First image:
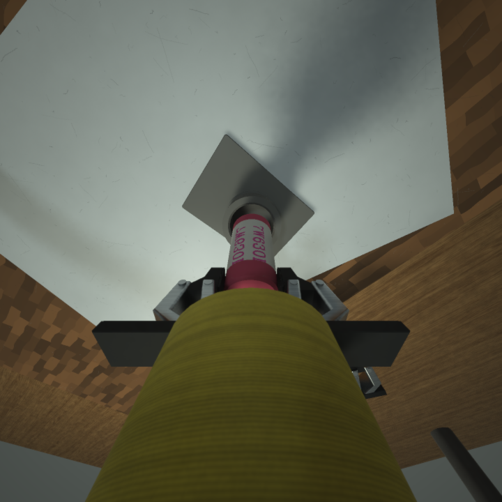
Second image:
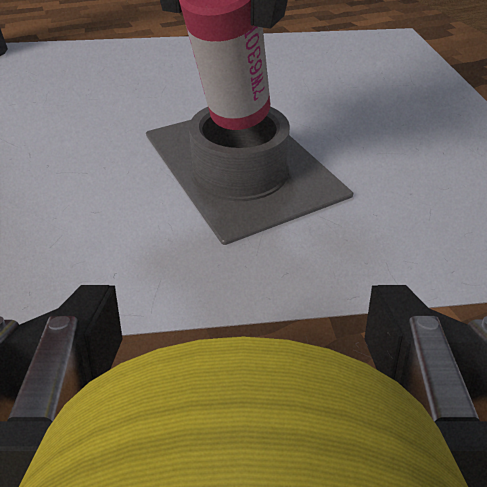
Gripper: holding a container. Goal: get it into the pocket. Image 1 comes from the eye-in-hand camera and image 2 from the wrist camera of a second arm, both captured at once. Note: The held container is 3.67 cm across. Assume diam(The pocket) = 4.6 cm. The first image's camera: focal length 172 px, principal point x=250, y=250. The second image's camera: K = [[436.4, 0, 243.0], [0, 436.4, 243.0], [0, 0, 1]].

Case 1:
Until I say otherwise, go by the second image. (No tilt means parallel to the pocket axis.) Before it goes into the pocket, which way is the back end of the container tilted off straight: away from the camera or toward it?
The back end is tilted 16° toward the camera.

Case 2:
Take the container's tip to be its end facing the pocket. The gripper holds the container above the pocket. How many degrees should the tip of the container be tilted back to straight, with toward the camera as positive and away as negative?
+16°

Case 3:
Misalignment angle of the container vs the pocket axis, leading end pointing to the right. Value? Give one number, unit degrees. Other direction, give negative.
8

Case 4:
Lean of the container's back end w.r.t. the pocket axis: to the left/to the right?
Left

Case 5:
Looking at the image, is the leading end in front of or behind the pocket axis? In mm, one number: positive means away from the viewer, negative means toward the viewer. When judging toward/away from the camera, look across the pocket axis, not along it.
1.0
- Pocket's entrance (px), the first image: x=251, y=226
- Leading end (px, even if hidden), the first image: x=251, y=228
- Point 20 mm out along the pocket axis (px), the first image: x=251, y=233
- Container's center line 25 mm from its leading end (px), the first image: x=251, y=245
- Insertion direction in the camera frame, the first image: [0.00, -0.42, 0.91]
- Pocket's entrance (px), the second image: x=239, y=125
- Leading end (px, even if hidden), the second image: x=240, y=108
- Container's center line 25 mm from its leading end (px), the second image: x=234, y=75
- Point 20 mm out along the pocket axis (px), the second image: x=239, y=94
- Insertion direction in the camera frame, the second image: [-0.01, 0.70, 0.72]
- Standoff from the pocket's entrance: 10.4 mm
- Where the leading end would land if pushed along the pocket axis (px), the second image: x=240, y=124
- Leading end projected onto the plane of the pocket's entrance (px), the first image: x=251, y=225

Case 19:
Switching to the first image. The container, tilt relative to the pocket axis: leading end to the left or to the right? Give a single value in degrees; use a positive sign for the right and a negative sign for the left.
1

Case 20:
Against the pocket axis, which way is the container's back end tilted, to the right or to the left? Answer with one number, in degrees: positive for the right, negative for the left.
-1
